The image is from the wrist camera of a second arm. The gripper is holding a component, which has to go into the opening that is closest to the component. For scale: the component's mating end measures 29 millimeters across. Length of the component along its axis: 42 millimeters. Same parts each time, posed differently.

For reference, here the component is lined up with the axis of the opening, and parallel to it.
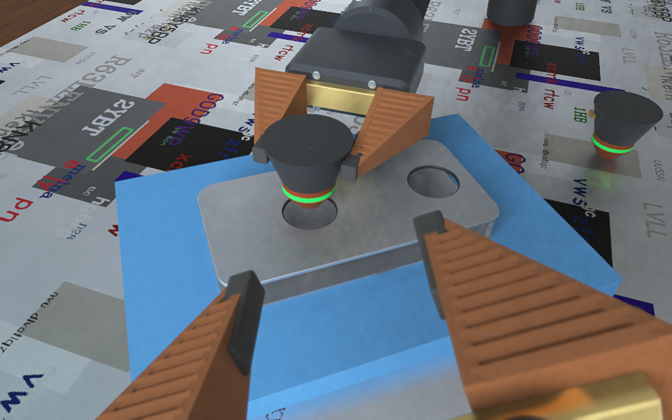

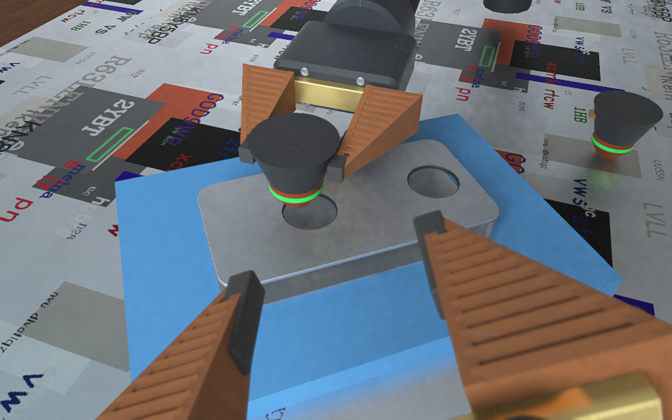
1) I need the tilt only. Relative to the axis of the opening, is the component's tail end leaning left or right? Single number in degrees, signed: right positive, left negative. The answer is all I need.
0
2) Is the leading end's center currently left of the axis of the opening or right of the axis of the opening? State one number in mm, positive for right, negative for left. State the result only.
-6.6
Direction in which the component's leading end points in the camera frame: [-0.01, 0.71, 0.70]
